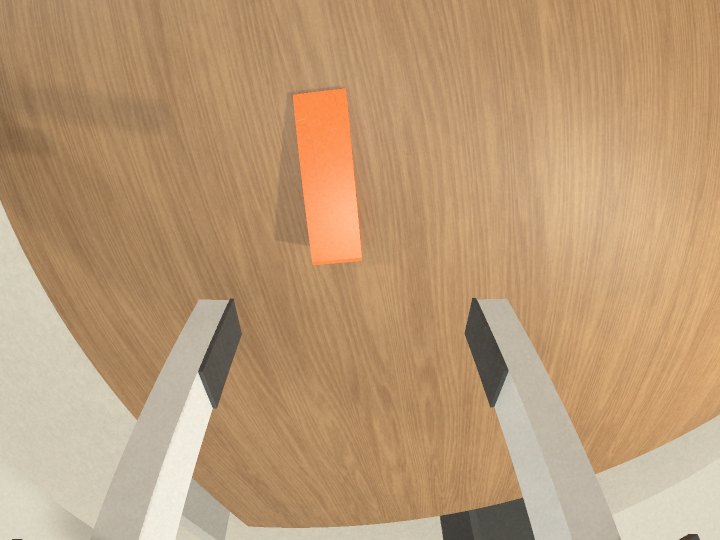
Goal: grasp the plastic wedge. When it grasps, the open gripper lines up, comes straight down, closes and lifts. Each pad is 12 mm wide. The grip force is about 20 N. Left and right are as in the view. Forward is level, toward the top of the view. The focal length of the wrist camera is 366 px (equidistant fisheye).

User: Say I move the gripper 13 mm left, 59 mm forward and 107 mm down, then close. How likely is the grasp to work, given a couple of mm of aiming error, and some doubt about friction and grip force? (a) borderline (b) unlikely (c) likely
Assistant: b

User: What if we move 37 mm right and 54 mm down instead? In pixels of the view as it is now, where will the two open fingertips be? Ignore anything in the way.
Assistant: (367, 230) and (516, 232)

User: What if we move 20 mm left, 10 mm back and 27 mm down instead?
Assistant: (210, 290) and (387, 291)

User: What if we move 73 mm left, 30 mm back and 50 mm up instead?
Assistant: (24, 475) and (188, 529)

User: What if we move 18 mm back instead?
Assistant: (250, 363) and (457, 362)

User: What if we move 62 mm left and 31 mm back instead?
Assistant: (106, 375) and (260, 391)

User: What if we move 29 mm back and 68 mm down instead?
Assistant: (286, 276) and (420, 275)

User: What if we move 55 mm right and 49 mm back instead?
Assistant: (421, 421) and (571, 404)

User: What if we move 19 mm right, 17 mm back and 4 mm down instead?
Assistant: (312, 352) and (510, 346)
